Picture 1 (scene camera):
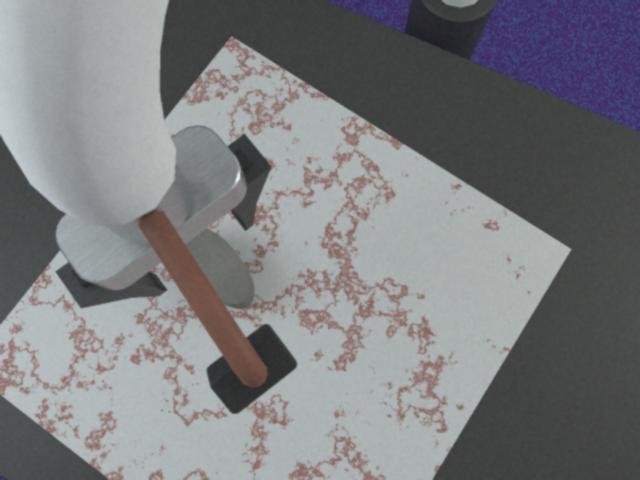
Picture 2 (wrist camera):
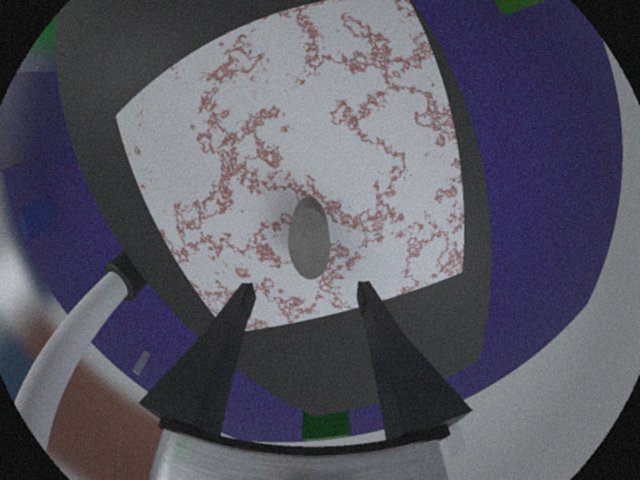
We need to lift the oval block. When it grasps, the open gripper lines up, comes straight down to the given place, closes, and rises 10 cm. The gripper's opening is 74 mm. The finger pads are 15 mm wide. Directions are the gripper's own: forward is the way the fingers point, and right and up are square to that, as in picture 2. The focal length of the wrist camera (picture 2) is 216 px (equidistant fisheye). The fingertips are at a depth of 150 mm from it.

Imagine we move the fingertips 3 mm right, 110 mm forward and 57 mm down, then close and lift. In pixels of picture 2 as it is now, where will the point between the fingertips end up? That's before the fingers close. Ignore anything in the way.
(313, 269)

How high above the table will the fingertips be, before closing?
13 mm

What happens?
A finger catches its edge, and pushes it aside.
